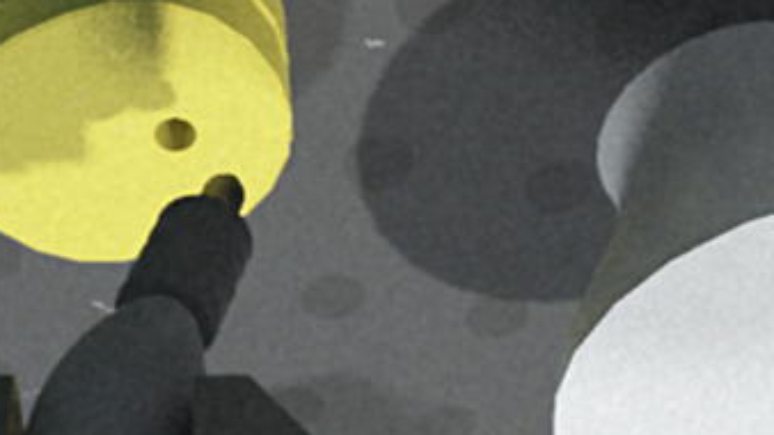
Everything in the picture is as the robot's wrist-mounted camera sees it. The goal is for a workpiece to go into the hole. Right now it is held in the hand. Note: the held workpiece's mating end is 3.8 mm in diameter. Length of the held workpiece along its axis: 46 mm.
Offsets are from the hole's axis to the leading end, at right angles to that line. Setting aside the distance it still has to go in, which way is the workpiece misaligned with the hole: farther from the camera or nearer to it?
Nearer
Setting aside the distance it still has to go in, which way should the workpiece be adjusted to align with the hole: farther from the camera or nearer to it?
Farther
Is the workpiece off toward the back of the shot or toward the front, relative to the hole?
Toward the front
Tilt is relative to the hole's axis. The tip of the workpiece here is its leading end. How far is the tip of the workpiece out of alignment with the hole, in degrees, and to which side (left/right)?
14.6 degrees, right
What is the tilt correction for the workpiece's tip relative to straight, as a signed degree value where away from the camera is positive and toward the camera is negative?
-10.6°
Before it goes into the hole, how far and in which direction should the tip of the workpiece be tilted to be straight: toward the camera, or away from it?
10.6° toward the camera
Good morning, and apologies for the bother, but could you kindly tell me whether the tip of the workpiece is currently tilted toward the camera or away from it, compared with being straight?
Away
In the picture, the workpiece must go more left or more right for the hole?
More left
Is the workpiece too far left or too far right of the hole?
right
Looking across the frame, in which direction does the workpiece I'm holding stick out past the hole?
To the right.
